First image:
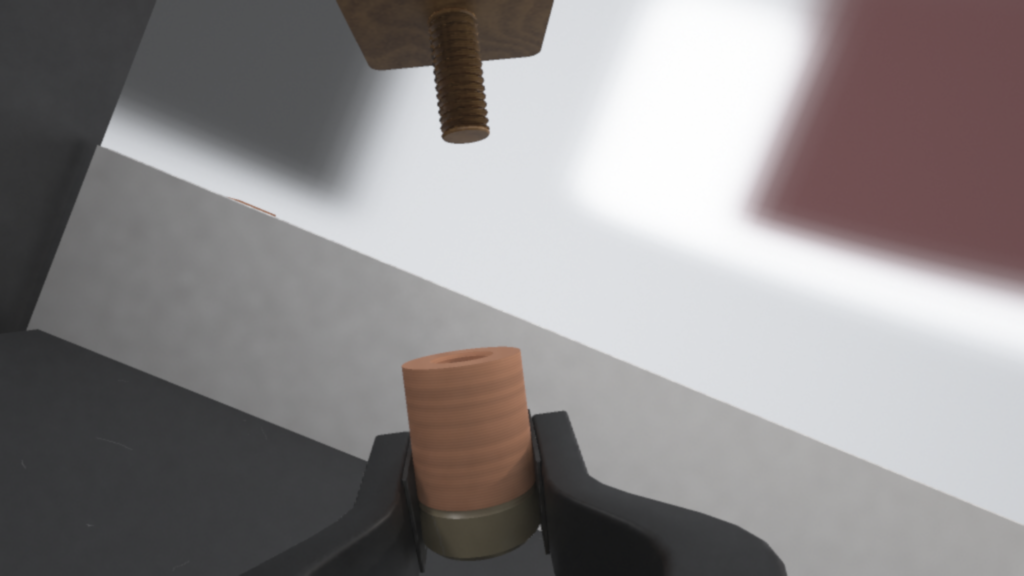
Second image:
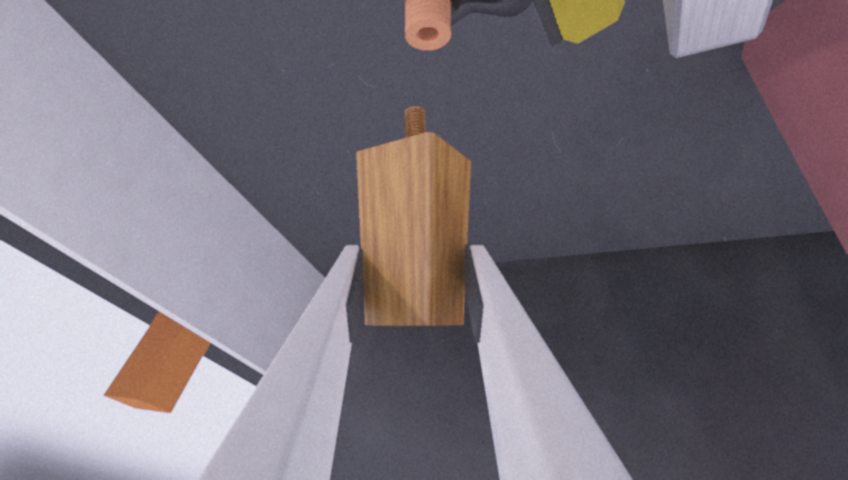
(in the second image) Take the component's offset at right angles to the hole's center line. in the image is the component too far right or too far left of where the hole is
too far left
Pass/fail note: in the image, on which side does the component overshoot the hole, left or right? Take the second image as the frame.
Left
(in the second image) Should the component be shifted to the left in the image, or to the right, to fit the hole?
It should be shifted to the right.
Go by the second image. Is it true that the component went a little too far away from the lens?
No
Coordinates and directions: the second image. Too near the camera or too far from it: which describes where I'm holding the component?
Too near the camera.
